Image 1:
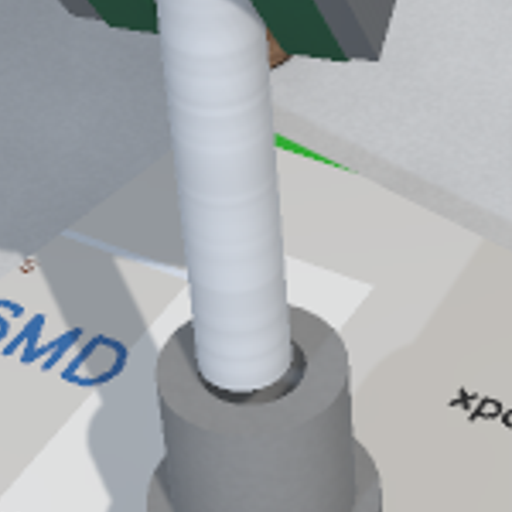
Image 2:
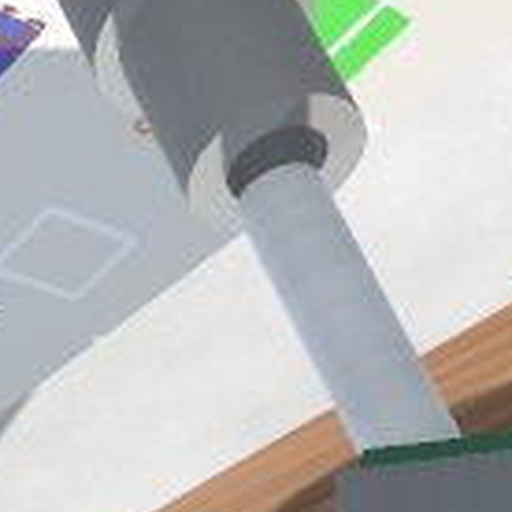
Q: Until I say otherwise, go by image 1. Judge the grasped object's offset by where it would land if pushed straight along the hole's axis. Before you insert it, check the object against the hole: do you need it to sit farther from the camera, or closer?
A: Farther
